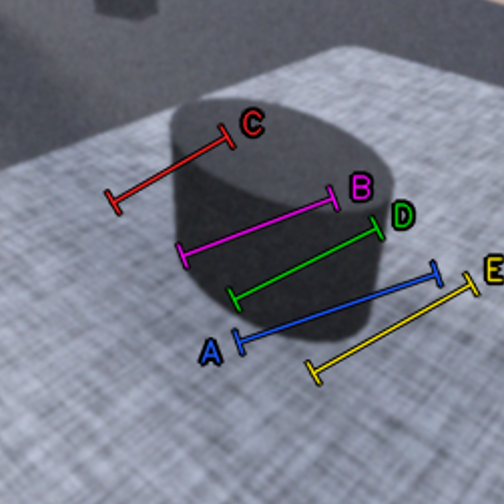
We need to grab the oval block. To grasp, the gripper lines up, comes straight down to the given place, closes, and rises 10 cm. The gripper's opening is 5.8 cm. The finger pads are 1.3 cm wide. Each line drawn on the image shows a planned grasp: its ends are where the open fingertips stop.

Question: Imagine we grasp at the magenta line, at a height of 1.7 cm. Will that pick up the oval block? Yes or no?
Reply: Yes
